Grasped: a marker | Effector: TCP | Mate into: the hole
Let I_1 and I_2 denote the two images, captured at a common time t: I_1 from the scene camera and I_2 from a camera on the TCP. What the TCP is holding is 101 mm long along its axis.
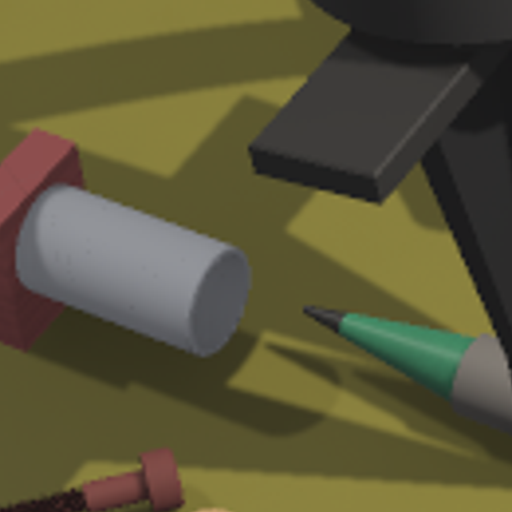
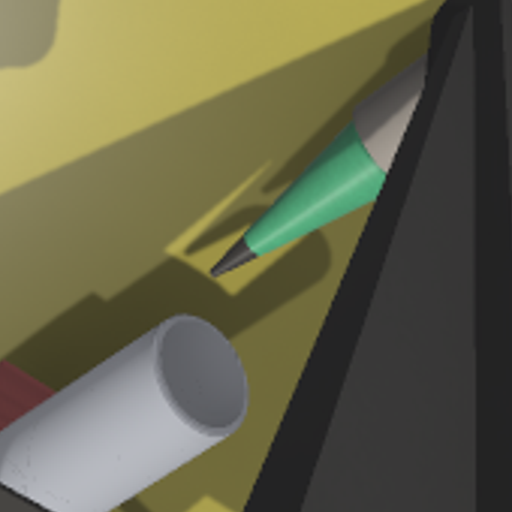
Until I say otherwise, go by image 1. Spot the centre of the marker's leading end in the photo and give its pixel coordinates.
(304, 308)
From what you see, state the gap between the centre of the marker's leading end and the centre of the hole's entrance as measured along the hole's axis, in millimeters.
11.0 mm
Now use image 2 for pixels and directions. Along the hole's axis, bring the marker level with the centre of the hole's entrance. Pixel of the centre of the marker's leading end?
(161, 308)
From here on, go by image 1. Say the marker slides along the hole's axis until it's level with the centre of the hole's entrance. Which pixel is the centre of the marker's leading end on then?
(254, 290)
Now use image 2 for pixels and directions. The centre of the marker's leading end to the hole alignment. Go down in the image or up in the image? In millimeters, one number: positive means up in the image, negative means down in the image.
-12.3
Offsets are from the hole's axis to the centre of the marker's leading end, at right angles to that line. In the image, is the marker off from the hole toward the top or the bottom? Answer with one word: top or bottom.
top
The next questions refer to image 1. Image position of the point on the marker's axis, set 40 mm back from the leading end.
(492, 381)
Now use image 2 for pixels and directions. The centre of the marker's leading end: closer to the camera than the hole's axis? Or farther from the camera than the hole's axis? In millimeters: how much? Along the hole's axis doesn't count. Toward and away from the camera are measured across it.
closer, 0.7 mm
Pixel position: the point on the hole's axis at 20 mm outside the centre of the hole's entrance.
(300, 310)
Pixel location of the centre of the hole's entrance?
(204, 372)
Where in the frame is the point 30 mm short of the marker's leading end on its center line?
(358, 166)
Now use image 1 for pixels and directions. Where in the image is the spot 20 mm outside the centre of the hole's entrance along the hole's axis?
(312, 337)
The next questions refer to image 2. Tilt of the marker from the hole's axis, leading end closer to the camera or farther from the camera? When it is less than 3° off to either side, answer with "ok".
ok
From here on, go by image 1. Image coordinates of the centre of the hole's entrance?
(220, 302)
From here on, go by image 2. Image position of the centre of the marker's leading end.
(213, 273)
